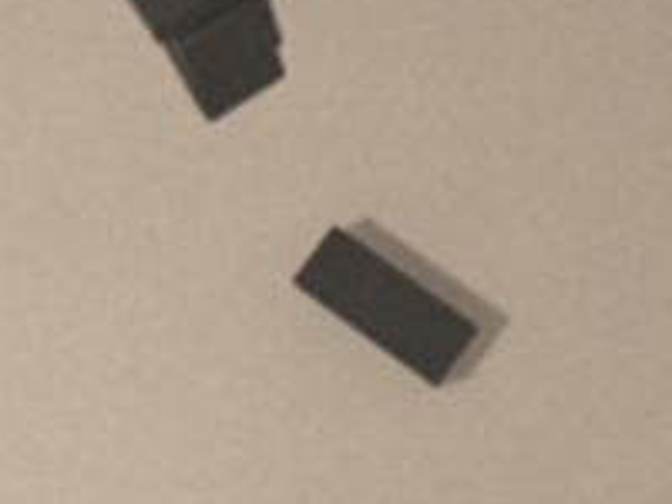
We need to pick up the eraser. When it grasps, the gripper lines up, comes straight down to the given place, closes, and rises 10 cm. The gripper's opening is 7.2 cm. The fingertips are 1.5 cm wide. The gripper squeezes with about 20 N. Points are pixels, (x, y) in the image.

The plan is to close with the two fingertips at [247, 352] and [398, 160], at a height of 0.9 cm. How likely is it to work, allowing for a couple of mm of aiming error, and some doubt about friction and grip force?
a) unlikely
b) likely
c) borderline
c
